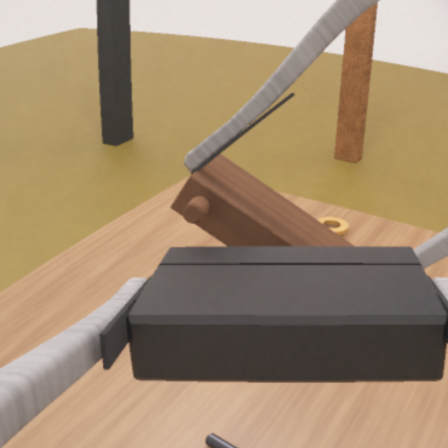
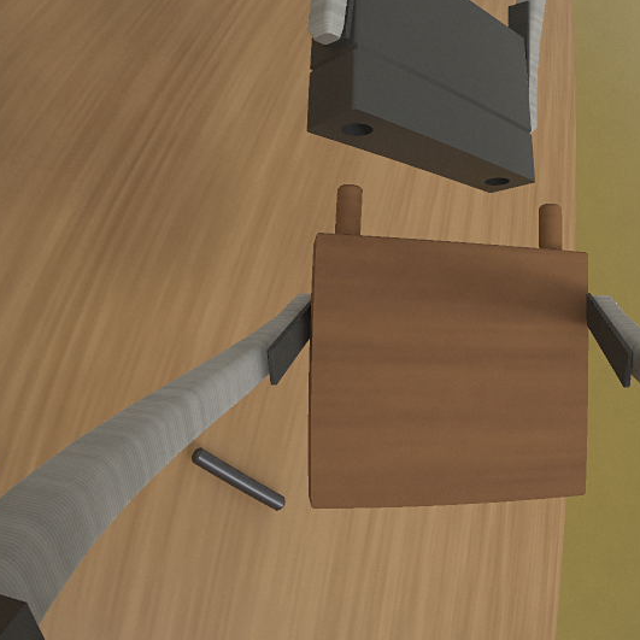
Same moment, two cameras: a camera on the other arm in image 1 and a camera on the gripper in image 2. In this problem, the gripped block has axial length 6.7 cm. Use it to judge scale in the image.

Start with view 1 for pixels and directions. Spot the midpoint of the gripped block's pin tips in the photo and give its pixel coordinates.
[266, 264]
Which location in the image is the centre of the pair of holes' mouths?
[290, 273]
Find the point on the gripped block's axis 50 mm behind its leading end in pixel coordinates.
[277, 222]
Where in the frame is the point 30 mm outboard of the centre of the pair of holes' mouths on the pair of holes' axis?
[292, 238]
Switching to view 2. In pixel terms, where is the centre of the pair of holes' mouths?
[435, 158]
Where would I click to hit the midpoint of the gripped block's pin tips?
[454, 195]
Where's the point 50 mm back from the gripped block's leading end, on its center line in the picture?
[451, 422]
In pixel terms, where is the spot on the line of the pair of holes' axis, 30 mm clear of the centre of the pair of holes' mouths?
[440, 294]
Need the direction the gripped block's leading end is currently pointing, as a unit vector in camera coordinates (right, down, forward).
[0.01, -0.99, 0.11]
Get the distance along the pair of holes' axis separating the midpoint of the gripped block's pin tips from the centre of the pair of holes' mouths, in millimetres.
7.3 mm
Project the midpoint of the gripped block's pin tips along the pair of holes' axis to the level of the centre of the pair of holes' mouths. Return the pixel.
[453, 165]
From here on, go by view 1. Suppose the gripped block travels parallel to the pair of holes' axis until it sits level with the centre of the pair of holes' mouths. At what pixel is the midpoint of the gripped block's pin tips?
[265, 273]
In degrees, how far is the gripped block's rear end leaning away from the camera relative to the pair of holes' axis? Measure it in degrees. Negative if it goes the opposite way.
+3
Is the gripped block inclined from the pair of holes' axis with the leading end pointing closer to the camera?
yes
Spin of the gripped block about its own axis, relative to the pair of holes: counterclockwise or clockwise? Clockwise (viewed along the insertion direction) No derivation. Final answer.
counterclockwise
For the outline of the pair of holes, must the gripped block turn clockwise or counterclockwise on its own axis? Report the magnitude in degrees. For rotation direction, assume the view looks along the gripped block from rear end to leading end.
clockwise, 35°
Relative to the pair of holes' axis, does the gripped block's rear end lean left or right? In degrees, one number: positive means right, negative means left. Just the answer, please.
+1
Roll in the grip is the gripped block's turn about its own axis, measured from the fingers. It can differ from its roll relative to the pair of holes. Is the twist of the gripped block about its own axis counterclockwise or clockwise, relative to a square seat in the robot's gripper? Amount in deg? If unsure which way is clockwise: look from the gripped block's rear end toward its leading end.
clockwise, 17°
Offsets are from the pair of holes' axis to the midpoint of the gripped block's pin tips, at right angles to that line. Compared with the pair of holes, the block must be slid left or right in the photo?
Right
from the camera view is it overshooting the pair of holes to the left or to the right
to the left
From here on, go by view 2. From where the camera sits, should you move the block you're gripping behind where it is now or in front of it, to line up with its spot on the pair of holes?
In front
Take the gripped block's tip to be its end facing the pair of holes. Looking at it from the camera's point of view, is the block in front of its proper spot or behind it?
behind
